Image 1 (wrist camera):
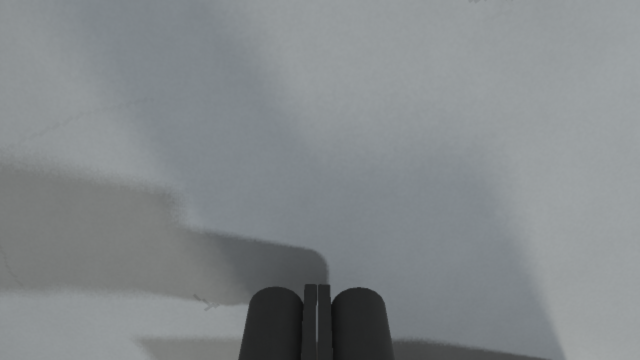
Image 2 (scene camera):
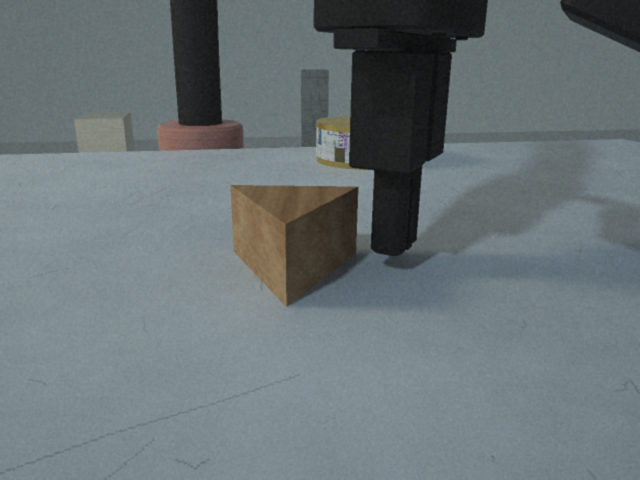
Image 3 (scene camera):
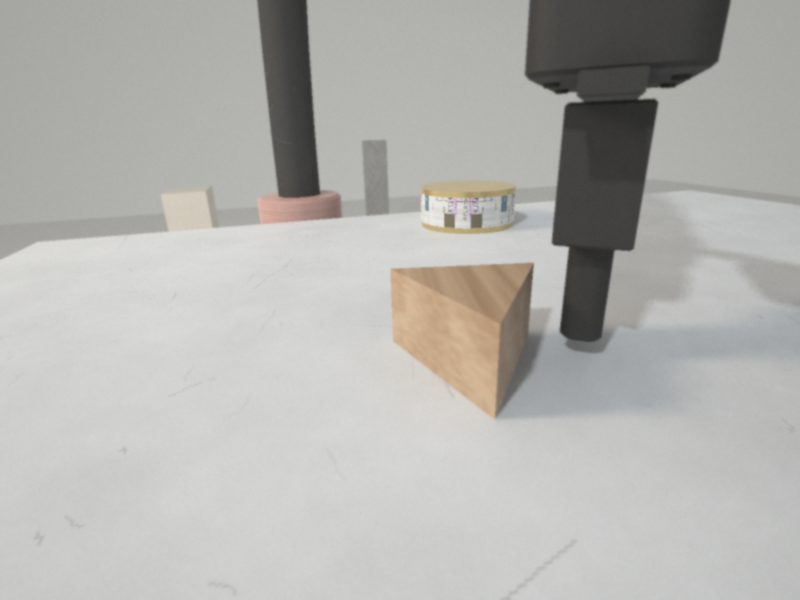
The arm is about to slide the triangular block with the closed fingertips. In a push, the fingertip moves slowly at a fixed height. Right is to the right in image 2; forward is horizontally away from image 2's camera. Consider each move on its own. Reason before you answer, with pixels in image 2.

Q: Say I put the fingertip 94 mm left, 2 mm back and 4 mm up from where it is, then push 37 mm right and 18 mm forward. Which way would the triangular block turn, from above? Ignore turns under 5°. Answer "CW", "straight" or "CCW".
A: Center of mass: (292, 232)
Path: (182, 236) to (270, 224)
Looking along the push, its line passes 23 mm left of the center of mass.
Pushing on the left turns it clockwise.
Answer: CW

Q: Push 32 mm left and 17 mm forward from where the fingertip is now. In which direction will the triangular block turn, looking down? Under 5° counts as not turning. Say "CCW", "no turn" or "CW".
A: Center of mass: (292, 232)
Path: (394, 246) to (321, 233)
Looking along the push, its line passes 24 mm right of the center of mass.
Pushing on the right turns it counterclockwise.
Answer: CCW

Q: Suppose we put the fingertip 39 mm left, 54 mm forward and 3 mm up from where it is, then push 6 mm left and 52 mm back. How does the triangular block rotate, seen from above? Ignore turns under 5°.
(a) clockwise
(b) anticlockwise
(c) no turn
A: Center of mass: (292, 232)
Path: (310, 205) to (295, 236)
The line of the push goes through the center of mass.
That leaves almost no lever to turn it.
Answer: c

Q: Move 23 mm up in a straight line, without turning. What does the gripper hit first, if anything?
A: Path of the gripper's tip: (394, 246) to (397, 196)
Height above the table: 9 mm to 32 mm
Nothing is in the way.
Answer: Nothing

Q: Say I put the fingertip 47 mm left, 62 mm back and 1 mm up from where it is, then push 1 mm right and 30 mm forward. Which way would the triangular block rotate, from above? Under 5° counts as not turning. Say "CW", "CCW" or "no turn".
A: Center of mass: (292, 232)
Path: (278, 307) to (286, 272)
The line of the push goes through the center of mass.
That leaves almost no lever to turn it.
Answer: no turn

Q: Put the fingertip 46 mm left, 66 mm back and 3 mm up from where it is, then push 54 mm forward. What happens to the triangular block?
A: Center of mass: (292, 232)
Path: (281, 305) to (291, 247)
The line of the push goes through the center of mass.
That leaves almost no lever to turn it.
Answer: It slides along with almost no turn.
